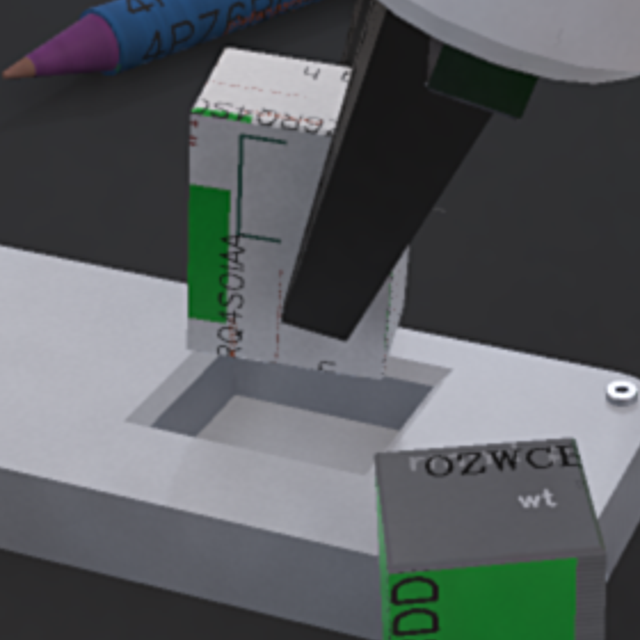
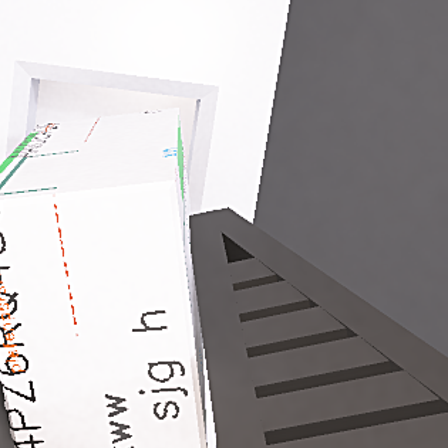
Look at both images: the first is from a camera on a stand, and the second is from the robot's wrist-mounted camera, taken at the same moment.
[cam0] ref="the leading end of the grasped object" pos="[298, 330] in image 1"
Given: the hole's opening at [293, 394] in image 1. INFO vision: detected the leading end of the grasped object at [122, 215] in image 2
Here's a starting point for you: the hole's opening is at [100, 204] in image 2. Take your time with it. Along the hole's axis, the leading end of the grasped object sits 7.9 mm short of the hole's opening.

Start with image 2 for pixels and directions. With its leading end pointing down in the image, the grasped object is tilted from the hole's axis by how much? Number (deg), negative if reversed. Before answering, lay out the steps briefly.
Leading end at [122, 215]
30 mm back along its center line: [96, 316]
If it were straight, that would be at [109, 276]
The difference has a component of 40.8 px down in the image
At about 11.28 px/mm, that's 40.8 / 11.28 = 3.6 mm
Its tail end leans asin(3.6 / 30) = 7° that way, so its leading end points up in the image
Answer: -7
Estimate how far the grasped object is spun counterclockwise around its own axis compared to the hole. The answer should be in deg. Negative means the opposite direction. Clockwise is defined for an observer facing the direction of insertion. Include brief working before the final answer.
Across its leading end, its midline runs from [59, 222] to [186, 208]
Matched to the hole, that would run from [58, 206] to [186, 224]
So it's rolled about 15° counterclockwise
Answer: 15
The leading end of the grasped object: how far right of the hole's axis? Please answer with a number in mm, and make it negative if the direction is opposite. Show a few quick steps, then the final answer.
Leading end at [122, 215], hole at [100, 204]
Gap along the axis ≈ 7.9 mm
Pushed straight in, it lands at [124, 204]
Its miss has a component of 23.9 px right
Scale that way ≈ 7.66 px/mm
Offset = 23.9 / 7.66 = 3.1 mm
Answer: 3.1
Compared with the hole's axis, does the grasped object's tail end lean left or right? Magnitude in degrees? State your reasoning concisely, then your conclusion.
Leading end at [122, 215]
30 mm back along its center line: [96, 316]
If it were straight, that would be at [109, 276]
The difference has a component of 13.4 px left
At about 11.72 px/mm, that's 13.4 / 11.72 = 1.1 mm
Its tail end leans asin(1.1 / 30) = 2° that way, so its leading end points right
Answer: 2 degrees left
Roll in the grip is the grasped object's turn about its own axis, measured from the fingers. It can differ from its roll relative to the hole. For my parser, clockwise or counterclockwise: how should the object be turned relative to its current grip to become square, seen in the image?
counterclockwise
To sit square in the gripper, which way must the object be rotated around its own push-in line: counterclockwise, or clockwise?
It must be rotated counterclockwise, by 7 degrees.
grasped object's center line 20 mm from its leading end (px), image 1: [305, 197]
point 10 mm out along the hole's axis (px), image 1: [288, 328]
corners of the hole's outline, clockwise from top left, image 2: [28, 77], [201, 100], [168, 323], [6, 302]
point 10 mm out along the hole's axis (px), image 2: [95, 217]
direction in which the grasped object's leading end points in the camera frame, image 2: [0.08, -0.33, 0.94]
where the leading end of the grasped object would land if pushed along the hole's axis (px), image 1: [301, 381]
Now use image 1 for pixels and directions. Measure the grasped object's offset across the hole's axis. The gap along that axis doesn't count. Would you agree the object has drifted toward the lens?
No
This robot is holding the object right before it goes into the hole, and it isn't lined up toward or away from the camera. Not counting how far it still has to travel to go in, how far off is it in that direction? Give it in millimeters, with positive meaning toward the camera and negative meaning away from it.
-2.9 mm
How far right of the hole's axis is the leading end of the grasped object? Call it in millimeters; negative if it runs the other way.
1.2
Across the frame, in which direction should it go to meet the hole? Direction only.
left
